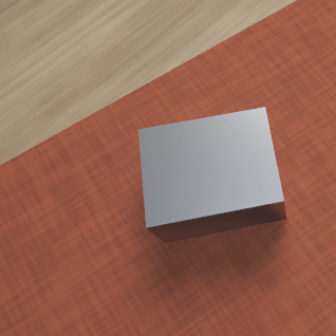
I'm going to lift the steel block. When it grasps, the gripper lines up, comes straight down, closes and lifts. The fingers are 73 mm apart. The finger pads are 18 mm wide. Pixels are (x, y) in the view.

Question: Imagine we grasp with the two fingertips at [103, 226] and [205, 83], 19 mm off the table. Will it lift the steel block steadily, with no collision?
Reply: No.
